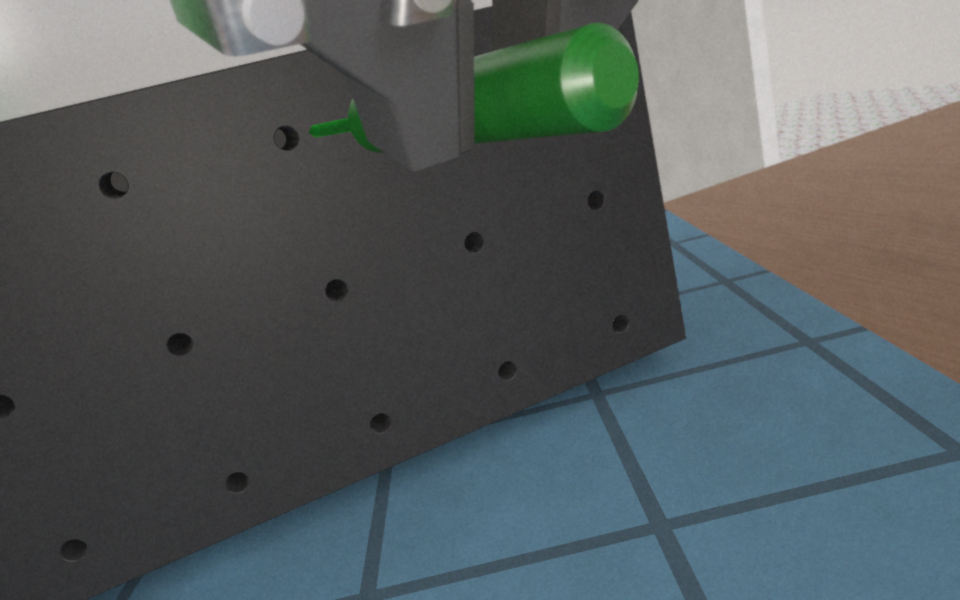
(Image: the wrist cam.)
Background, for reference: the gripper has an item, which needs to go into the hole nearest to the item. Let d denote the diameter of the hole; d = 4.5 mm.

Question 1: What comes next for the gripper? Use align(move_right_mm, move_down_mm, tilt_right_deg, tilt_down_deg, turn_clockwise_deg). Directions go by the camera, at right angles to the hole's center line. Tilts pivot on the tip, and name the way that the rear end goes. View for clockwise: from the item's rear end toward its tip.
align(-3.6, 1.1, -12, 3, 0)
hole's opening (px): (286, 138)
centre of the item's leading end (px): (309, 132)
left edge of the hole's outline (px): (274, 138)
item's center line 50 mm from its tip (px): (446, 106)
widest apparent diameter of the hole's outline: 25 px
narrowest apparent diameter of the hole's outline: 23 px
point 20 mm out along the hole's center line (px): (301, 137)
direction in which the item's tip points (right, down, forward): [-0.55, -0.13, 0.82]
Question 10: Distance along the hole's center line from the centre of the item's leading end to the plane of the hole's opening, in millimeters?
Unclear when looking along the axis: roughly 0 to 11 mm. A side view would help.
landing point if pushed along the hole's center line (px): (305, 132)
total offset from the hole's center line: 3.8 mm
